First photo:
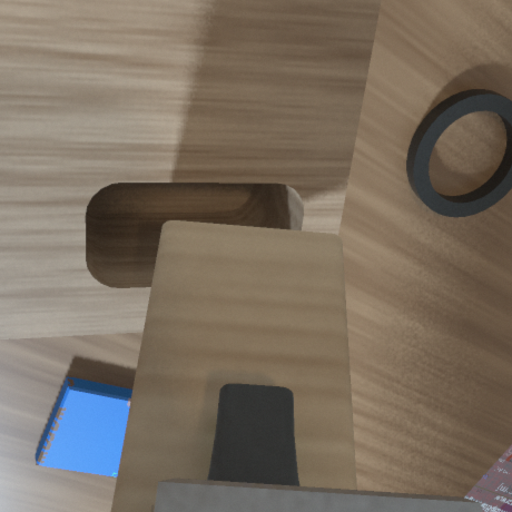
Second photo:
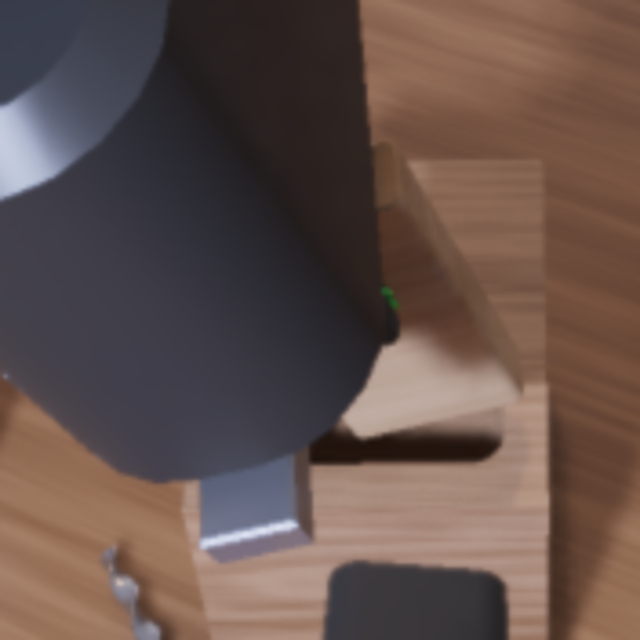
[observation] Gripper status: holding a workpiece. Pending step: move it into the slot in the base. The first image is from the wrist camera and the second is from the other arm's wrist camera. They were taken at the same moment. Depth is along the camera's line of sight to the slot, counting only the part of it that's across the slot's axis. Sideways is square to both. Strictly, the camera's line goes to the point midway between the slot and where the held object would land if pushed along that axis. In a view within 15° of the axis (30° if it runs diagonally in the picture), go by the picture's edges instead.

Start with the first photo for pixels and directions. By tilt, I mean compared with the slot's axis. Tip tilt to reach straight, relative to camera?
6° away from the camera.
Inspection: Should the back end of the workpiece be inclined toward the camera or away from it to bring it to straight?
The back end should be inclined 6° toward the camera.
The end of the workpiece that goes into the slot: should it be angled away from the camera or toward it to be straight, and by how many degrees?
Away from the camera, 6°
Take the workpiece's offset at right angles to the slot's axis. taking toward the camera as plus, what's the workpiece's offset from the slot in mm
-3 mm
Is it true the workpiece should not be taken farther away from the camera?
Yes
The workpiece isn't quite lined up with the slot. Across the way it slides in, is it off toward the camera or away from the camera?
away
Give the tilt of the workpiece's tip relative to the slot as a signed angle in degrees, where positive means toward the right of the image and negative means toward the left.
+21°
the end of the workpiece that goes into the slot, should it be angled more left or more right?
left
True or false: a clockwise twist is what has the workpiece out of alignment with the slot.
False
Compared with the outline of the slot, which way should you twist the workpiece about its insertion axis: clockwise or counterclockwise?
Twist it clockwise.
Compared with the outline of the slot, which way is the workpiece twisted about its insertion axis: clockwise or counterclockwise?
It's twisted counterclockwise.
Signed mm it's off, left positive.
-7 mm
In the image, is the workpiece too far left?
No
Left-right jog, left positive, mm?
7 mm
